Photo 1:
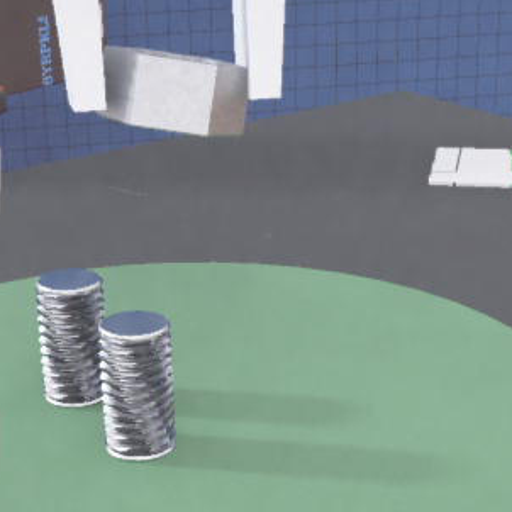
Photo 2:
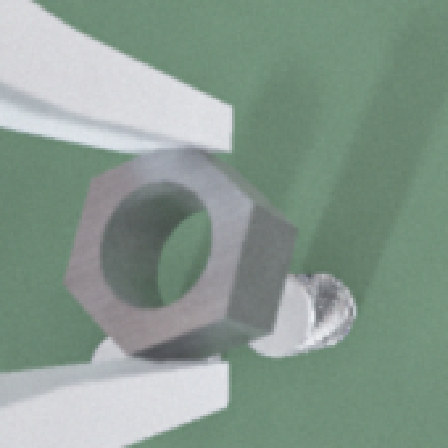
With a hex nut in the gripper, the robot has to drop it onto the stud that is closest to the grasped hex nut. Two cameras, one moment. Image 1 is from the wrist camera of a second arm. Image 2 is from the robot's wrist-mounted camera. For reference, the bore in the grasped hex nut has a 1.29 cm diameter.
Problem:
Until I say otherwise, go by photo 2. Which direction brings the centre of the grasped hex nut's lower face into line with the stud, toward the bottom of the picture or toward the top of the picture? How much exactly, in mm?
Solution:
6.1 mm down

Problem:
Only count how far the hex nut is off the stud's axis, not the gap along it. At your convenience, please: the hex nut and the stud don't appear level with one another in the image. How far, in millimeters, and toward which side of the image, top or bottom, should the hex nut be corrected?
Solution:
Toward the bottom, 6.1 mm

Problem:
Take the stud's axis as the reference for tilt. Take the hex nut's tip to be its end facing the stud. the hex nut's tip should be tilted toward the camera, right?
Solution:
no

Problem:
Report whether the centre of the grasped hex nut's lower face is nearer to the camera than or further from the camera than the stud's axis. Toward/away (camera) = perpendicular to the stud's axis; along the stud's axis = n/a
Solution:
nearer

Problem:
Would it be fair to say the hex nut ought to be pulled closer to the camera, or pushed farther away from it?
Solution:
pushed

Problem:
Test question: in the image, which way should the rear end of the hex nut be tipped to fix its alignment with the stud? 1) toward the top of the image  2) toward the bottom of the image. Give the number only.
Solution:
2

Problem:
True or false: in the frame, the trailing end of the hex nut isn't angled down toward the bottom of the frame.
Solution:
True
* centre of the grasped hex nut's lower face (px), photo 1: [169, 125]
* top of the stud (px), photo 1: [133, 323]
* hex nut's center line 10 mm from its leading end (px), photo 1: [178, 58]
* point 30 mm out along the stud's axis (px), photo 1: [124, 141]
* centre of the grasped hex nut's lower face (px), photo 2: [209, 267]
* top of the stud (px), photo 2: [273, 315]
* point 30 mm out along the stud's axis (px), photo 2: [180, 324]
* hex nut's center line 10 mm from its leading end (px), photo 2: [156, 245]
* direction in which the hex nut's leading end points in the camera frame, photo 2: [0.37, 0.19, 0.91]
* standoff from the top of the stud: 33.2 mm
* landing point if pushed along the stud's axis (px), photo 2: [306, 270]
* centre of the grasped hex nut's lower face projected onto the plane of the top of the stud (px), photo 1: [177, 330]
